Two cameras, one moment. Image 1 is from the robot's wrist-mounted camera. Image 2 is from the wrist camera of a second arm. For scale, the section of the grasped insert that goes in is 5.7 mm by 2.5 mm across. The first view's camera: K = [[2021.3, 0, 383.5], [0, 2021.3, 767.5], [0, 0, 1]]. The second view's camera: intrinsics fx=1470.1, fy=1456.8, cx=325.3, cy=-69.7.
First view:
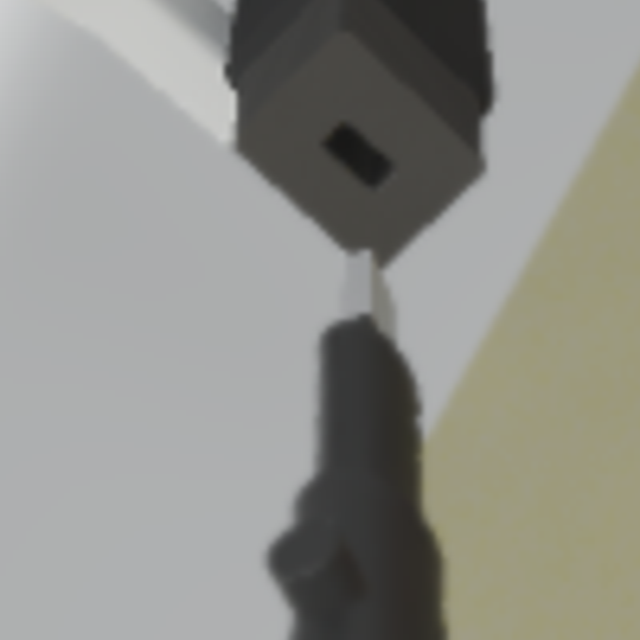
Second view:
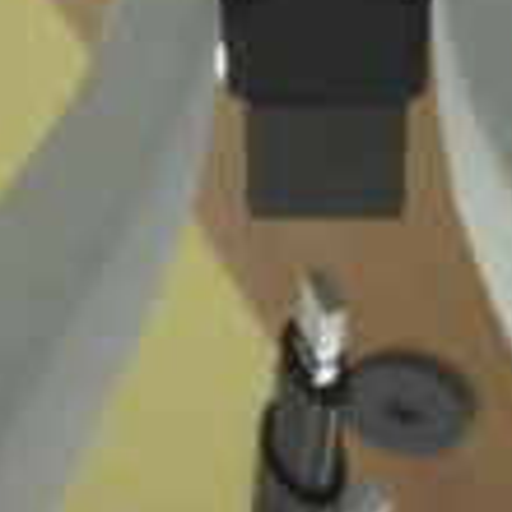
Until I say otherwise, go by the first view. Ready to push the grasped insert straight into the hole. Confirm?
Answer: No. Tilt the grasped insert's tail end 7° towards the camera, pivoting on its tip. Twist it 24° counterclockwise, as seen from its tail end. Move the grasped insert 0.9 mm left and 0.9 mm towards the camera. Then slide it straight in.
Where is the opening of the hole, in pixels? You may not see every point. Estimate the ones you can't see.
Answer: (359, 157)
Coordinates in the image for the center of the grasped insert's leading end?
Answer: (368, 282)
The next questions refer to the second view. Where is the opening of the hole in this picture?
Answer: (325, 152)
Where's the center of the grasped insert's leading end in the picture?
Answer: (325, 290)
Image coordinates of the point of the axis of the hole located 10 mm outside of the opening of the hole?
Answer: (325, 225)
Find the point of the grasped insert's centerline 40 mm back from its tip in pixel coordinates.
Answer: (297, 486)
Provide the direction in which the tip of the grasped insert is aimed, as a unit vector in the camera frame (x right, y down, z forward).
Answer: [0.09, -0.76, -0.65]
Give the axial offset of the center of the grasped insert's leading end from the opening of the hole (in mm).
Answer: 21.0 mm
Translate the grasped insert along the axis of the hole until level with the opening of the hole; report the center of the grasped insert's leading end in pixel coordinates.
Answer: (325, 143)
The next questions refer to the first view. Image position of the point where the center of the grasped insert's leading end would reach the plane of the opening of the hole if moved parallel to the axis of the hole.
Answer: (369, 166)
